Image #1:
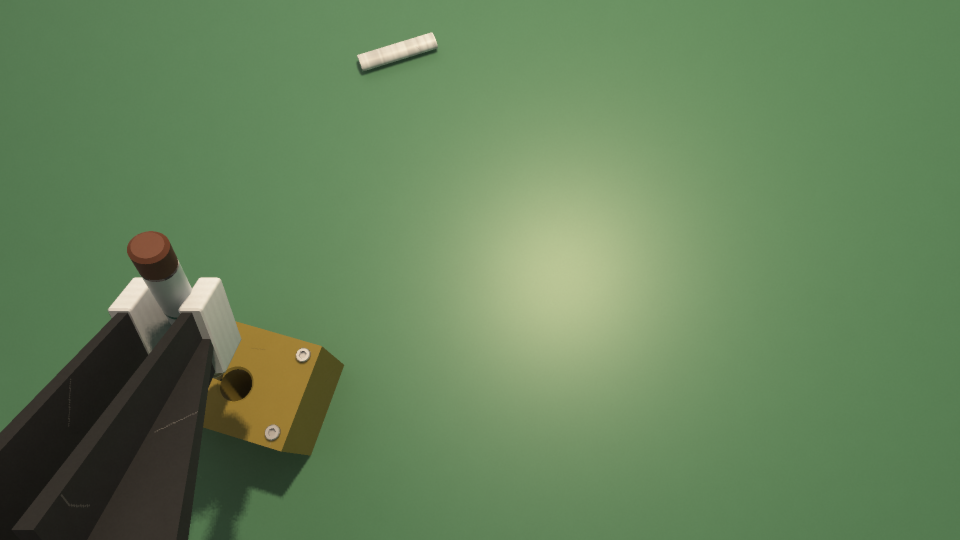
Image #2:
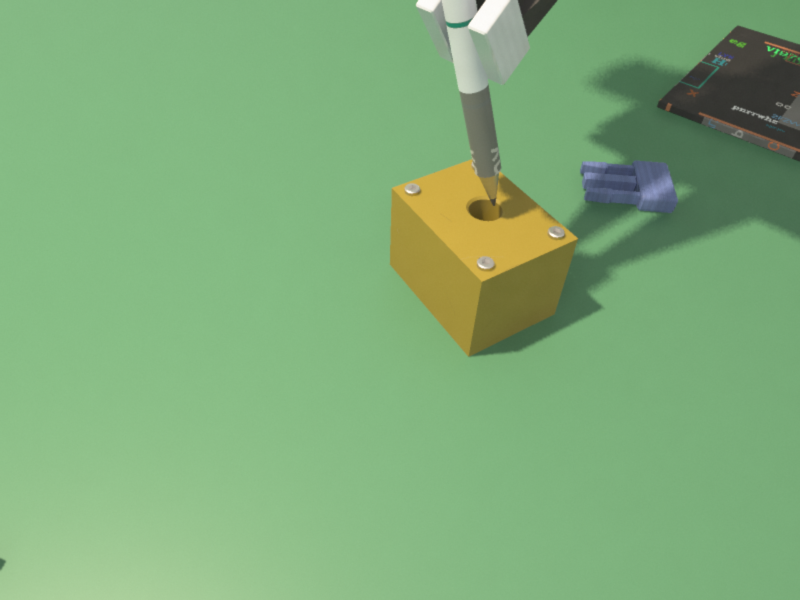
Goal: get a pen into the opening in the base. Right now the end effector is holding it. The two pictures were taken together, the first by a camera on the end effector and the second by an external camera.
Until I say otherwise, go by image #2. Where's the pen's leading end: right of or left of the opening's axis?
right
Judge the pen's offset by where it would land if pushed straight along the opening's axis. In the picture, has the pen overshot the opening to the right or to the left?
It has overshot to the right.
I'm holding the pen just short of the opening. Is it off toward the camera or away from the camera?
It's off toward the camera.
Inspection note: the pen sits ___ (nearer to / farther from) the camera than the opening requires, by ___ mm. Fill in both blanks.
Nearer to, 3.1 mm
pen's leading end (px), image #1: [220, 379]
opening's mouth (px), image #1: [235, 384]
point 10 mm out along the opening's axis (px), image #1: [224, 380]
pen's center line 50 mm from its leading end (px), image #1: [192, 328]
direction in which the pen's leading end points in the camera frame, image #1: [-0.22, 0.48, 0.85]
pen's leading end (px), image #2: [494, 205]
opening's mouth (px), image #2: [485, 208]
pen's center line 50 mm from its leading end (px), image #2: [471, 75]
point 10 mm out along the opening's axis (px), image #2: [489, 186]
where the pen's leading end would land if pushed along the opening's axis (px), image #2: [492, 214]
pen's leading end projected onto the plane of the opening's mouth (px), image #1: [225, 381]
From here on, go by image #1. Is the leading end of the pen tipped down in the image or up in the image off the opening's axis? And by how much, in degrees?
down, 13°
